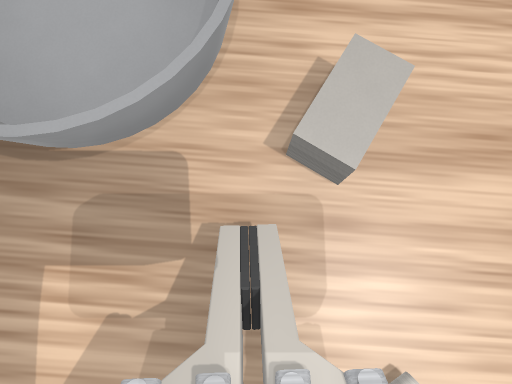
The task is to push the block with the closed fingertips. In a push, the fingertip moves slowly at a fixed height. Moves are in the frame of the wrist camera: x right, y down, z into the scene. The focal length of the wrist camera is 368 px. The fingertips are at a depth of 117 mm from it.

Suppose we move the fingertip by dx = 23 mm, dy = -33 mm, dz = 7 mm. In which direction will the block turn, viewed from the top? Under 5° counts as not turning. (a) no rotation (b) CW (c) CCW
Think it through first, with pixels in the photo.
The push goes from (248, 247) to (318, 145).
In the photo, it goes mostly up.
The center of mass is at (346, 113).
The push's line passes through the center of mass.
Pushing up, through the center of mass, slides it with almost no turn.
Answer: a

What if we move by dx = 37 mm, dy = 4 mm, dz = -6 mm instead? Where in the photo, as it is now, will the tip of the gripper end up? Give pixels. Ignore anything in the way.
(373, 263)
